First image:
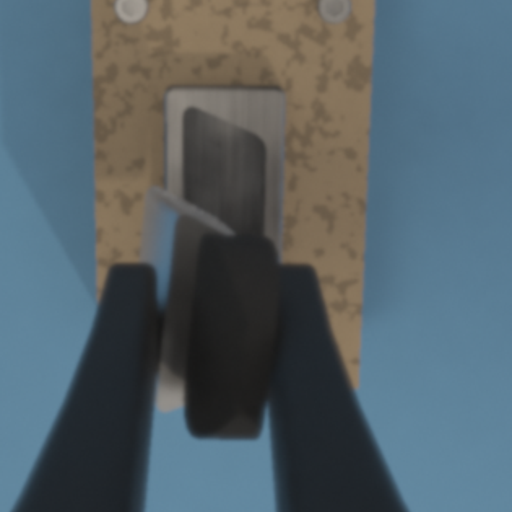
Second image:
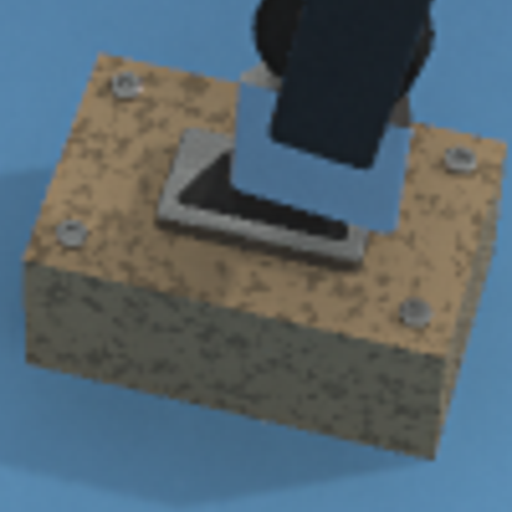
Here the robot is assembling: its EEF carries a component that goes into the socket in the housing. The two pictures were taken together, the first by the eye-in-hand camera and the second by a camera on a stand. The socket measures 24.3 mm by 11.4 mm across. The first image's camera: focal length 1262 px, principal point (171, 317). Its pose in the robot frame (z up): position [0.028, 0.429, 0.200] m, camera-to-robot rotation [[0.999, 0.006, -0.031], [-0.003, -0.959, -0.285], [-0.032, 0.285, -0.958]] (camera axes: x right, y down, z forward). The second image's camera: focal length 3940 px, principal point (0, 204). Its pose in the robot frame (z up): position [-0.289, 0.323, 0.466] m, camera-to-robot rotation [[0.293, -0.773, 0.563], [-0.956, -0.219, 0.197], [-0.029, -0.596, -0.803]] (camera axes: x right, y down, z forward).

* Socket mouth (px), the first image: (223, 195)
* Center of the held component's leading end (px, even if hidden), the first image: (177, 277)
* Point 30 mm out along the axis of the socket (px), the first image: (225, 246)
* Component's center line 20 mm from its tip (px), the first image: (214, 320)
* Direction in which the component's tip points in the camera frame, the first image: [-0.21, -0.28, 0.94]
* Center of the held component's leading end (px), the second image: (323, 189)
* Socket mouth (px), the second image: (270, 191)
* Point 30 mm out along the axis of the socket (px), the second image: (276, 55)
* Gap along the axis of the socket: 11 mm
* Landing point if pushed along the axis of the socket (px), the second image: (320, 238)
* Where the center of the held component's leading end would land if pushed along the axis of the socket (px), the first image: (179, 256)
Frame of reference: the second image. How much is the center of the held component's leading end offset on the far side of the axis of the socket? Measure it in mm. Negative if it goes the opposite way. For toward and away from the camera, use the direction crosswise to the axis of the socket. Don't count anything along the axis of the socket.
-8
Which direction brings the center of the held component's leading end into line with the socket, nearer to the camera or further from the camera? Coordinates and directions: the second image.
Further
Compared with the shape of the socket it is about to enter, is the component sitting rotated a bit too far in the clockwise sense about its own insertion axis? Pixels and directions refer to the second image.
Yes
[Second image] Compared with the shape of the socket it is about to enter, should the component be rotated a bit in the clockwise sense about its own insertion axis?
No
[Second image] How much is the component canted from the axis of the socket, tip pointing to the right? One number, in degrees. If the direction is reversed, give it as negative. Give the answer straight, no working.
-3
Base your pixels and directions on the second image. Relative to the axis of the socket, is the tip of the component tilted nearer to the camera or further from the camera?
Nearer
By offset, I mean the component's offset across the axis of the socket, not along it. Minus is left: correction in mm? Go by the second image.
-7 mm
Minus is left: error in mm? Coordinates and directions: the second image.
7 mm
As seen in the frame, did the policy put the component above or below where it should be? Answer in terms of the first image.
Below
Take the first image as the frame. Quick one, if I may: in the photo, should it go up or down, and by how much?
Up, 9 mm
